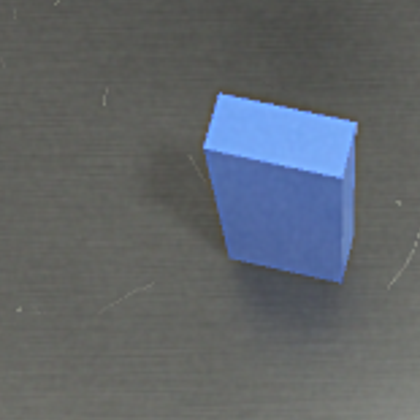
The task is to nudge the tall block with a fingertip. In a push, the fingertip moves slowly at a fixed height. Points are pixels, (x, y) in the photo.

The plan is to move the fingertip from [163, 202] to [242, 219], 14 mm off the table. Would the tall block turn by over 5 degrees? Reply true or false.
false
